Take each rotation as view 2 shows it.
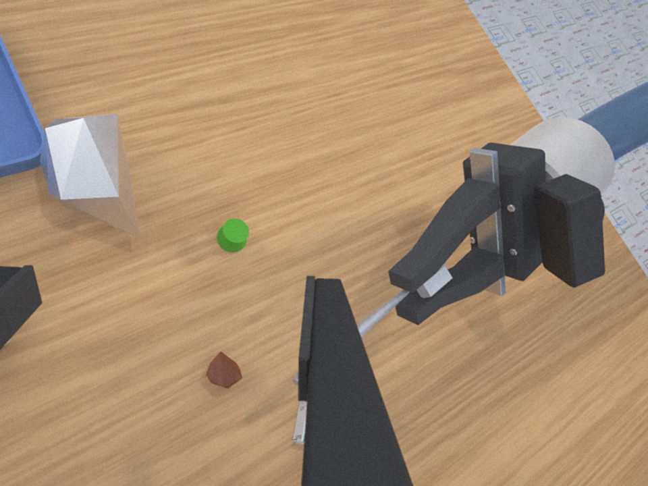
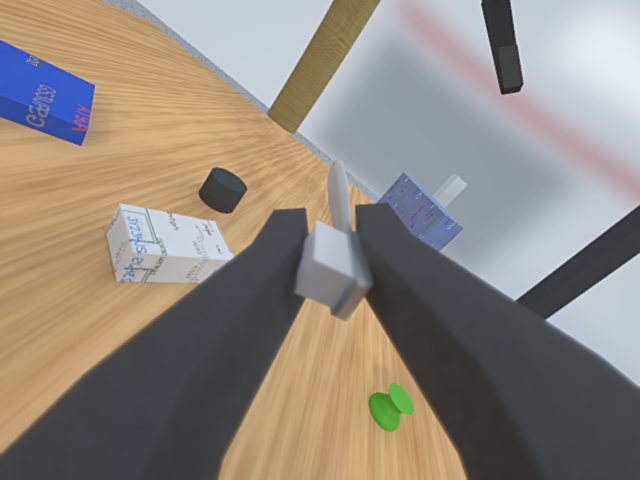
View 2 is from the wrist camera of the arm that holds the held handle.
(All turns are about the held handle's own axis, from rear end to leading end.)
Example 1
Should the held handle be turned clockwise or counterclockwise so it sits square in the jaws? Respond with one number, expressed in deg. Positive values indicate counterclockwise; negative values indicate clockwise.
+31.5
